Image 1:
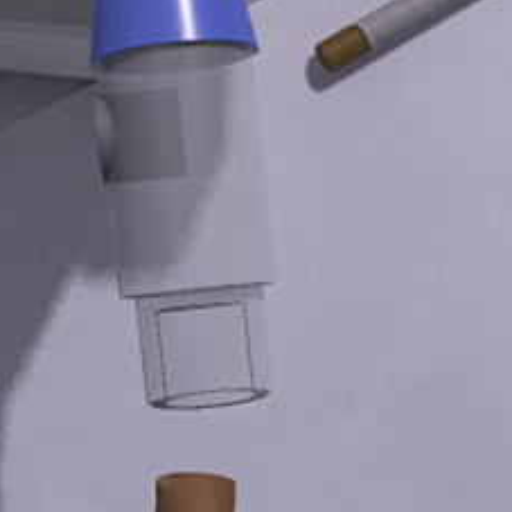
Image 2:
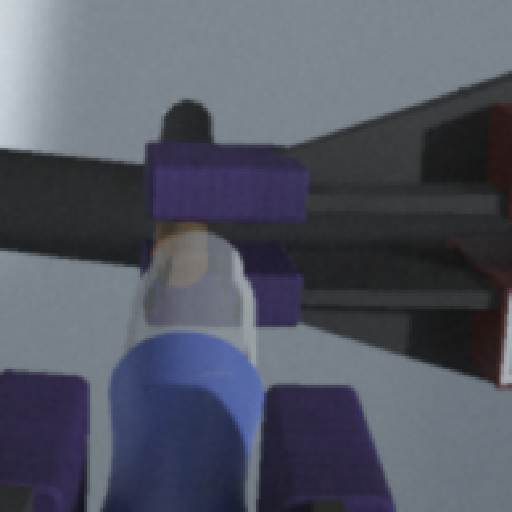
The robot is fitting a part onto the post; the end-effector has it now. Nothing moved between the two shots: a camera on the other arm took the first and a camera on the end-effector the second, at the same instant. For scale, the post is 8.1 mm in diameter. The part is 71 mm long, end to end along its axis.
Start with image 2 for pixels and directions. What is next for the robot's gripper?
Tilt the part's tail end 9 degrees toward the viewer, pivoting on its leading end. Shift the part 2 mm to the left and 1 mm away from the viewer. Then guide it straight on.
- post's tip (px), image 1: (196, 481)
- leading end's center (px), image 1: (210, 398)
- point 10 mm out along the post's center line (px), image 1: (200, 386)
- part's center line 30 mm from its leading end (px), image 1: (178, 96)
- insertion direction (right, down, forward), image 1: [-0.05, 0.99, -0.11]
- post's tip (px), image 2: (179, 260)
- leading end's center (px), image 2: (197, 272)
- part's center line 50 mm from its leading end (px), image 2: (178, 479)
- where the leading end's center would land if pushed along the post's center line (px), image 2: (197, 254)
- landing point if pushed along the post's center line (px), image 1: (206, 488)

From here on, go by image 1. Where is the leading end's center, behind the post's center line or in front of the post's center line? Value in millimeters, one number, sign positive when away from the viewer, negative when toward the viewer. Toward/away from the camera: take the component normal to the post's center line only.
-2
